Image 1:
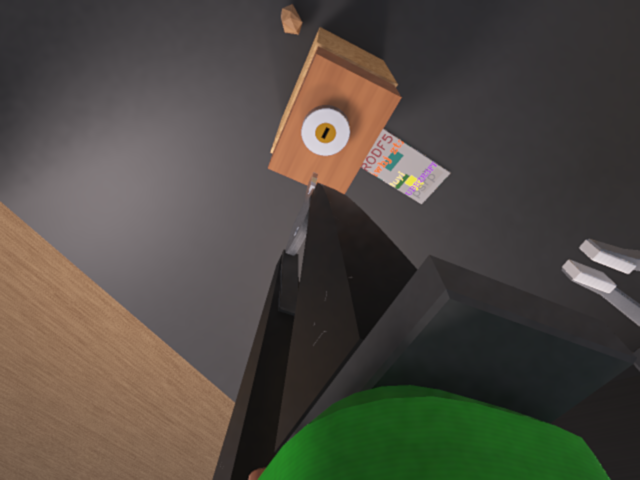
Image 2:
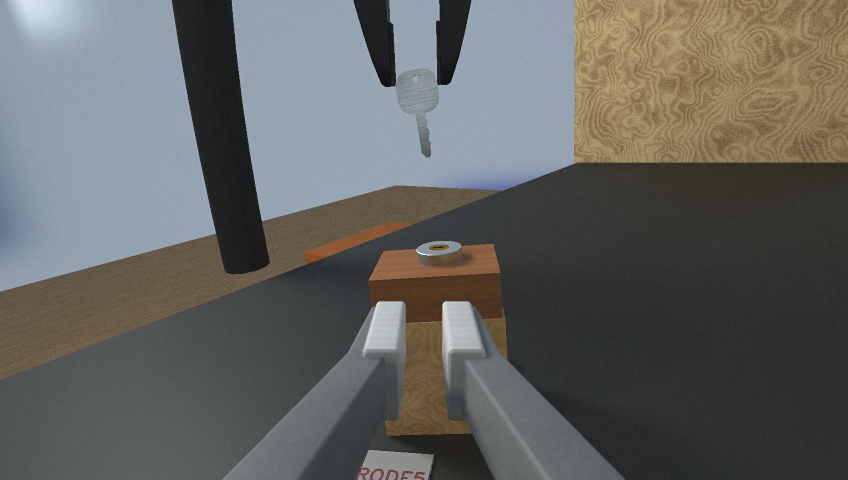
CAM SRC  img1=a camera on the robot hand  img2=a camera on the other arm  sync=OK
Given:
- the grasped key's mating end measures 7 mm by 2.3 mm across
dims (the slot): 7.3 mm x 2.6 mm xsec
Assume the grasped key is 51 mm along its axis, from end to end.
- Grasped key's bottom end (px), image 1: (314, 174)
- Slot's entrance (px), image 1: (325, 133)
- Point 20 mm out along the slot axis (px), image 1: (325, 145)
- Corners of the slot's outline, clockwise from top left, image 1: (326, 126), (330, 128), (324, 139), (321, 137)
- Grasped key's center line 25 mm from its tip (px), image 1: (307, 202)
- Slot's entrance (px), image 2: (438, 247)
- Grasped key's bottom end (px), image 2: (428, 157)
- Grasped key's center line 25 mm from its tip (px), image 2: (421, 115)
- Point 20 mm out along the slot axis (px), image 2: (436, 217)
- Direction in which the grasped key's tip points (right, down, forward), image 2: [0.17, 0.96, 0.22]
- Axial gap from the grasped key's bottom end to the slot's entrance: 57.0 mm
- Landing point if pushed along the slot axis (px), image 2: (436, 245)
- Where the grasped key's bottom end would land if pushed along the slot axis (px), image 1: (317, 132)
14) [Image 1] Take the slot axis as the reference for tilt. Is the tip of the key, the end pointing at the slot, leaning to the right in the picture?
Yes
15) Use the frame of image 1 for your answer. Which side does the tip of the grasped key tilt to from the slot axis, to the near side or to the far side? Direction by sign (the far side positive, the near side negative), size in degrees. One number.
-3
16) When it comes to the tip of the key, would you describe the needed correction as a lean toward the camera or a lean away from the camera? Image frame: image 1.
Away
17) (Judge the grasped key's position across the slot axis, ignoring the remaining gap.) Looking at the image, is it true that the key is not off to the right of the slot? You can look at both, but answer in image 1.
Yes
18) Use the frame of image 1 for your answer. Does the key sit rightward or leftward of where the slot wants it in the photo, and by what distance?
Leftward, 4.7 mm
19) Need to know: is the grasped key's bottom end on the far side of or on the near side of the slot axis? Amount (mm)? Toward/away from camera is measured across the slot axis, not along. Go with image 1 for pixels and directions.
0.0 mm
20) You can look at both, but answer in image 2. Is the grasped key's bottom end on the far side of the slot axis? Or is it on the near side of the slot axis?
Far side
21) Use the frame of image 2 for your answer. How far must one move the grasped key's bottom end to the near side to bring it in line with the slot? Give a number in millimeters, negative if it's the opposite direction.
4.5
